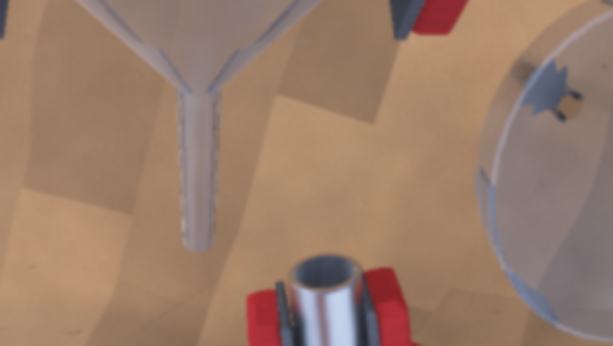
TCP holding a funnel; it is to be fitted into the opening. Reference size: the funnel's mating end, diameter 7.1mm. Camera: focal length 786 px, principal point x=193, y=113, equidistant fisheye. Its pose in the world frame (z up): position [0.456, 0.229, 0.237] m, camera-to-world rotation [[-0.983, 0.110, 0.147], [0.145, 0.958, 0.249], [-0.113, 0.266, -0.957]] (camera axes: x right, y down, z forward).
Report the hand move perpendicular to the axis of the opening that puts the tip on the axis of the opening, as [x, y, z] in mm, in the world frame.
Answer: [-22.2, -0.1, -0.8]

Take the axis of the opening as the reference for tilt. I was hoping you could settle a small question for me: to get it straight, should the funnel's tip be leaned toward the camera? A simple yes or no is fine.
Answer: Yes

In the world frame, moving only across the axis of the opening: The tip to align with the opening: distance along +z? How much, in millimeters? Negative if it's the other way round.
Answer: -0.8

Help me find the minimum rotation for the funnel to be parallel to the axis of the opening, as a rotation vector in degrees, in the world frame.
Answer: [18, 1, 10]

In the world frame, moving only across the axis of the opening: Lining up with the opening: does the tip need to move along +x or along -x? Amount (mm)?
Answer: -x, 22.2 mm

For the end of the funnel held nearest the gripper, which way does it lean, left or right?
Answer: right

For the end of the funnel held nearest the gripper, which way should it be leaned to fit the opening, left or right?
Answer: left

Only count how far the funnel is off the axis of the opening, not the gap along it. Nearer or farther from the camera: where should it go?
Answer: nearer

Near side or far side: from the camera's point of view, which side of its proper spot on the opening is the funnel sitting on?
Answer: Far side
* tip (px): x=198, y=240
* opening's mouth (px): x=324, y=271
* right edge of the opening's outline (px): x=354, y=266
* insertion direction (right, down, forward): [0.15, 0.93, 0.34]
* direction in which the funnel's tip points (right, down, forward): [0.00, 0.77, 0.63]
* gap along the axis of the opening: 9.6 mm
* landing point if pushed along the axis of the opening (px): x=206, y=284
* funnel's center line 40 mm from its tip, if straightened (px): x=161, y=28
